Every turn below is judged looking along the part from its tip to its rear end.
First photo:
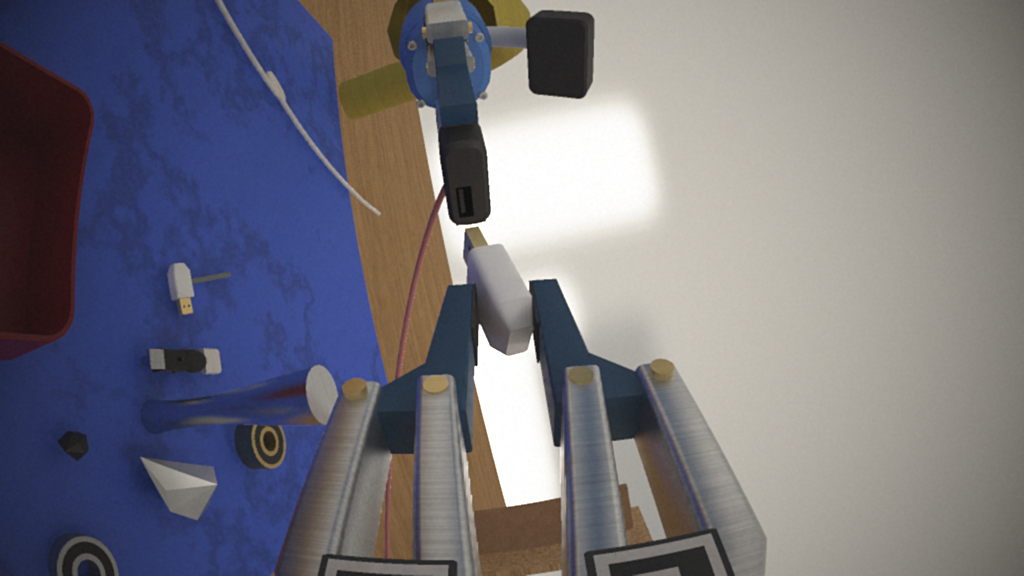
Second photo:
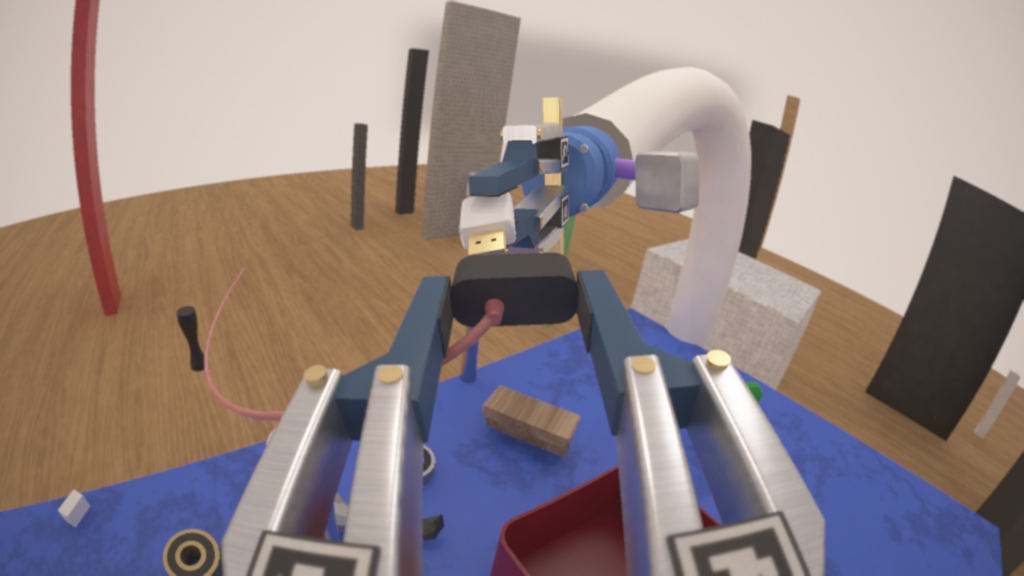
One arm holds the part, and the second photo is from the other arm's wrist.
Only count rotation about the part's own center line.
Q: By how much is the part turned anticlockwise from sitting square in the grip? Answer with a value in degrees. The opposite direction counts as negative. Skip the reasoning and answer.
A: 9
